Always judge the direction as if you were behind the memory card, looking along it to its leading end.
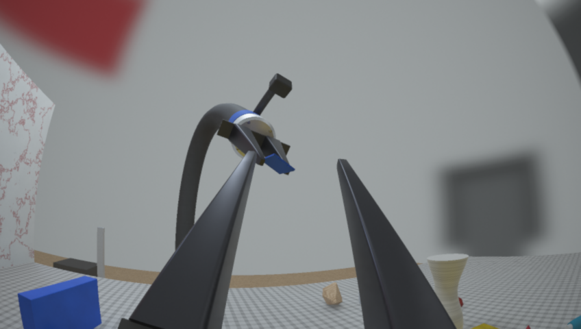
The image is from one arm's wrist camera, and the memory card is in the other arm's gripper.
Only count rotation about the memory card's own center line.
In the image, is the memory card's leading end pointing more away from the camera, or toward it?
Toward
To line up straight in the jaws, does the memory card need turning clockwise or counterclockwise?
Clockwise
